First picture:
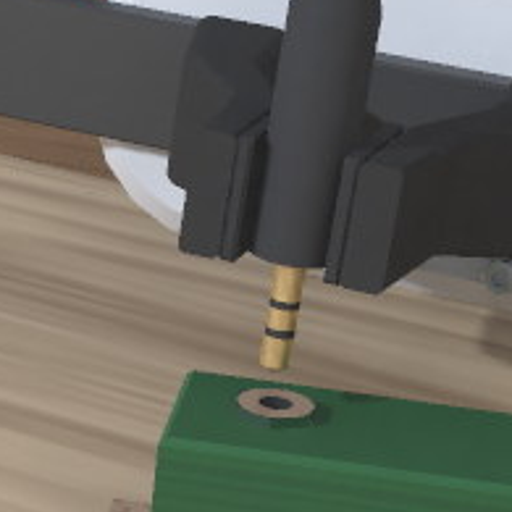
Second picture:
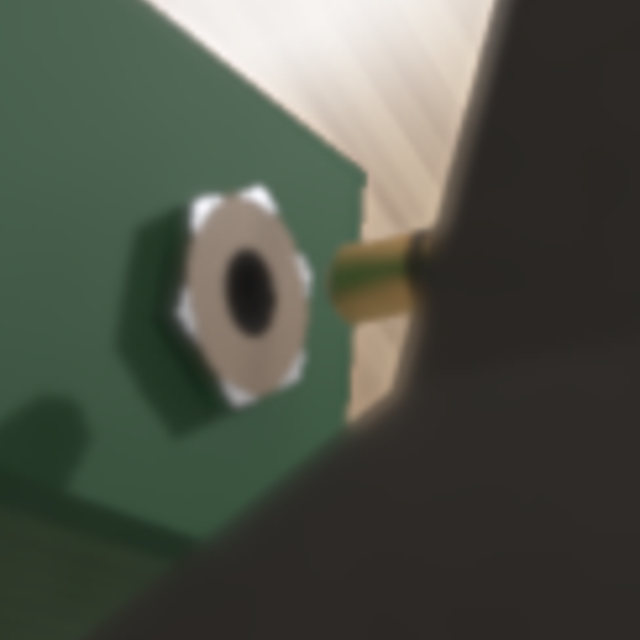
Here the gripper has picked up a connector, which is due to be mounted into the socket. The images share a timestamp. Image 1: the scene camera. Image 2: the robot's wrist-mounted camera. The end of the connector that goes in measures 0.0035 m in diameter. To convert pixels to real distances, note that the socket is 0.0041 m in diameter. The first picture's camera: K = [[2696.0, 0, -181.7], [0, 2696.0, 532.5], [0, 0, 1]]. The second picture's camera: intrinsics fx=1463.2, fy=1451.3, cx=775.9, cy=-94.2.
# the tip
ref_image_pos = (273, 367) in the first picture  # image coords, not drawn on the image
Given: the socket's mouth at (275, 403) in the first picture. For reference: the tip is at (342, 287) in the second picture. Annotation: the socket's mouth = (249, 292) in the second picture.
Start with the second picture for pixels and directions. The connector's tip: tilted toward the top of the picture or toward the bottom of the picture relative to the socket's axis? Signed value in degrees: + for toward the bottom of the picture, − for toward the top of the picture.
-1
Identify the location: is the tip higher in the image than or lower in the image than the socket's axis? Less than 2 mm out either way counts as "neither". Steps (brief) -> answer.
Tip at (342, 287), socket at (249, 292)
Gap along the axis ≈ 4.2 mm
Pushed straight in, it lands at (258, 307)
Its miss has a component of 16.2 px toward the bottom of the picture
Scale that way ≈ 22.5 px/mm
Offset = 16.2 / 22.5 = 0.7 mm
Answer: neither
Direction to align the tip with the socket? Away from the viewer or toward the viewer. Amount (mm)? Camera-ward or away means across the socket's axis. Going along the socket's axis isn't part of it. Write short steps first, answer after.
The second picture: tip at (342, 287), socket at (249, 292)
The first picture: tip at (273, 367), socket at (275, 403)
Let g be the gap along the axis, d the offset away from the second picture's camera, and s the offset downward in the second picture
s ≈ 0.7 mm
In the second picture it looks 3.8 mm out along the axis: 0.84 g + 0.54 d = 3.8
In the first picture it looks -0.7 mm across the axis (right is positive): -0.92 d - 0.4 s = -0.7
Solving: g = 4.2 mm, d = 0.5 mm
Answer: Toward, 0.5 mm
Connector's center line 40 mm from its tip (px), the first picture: (331, 32)
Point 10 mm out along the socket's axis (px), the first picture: (285, 324)
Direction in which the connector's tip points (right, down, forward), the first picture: [-0.09, 0.91, 0.40]
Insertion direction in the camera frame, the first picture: [-0.04, 0.90, 0.43]
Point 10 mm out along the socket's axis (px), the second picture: (452, 244)
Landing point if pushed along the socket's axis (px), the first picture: (269, 401)
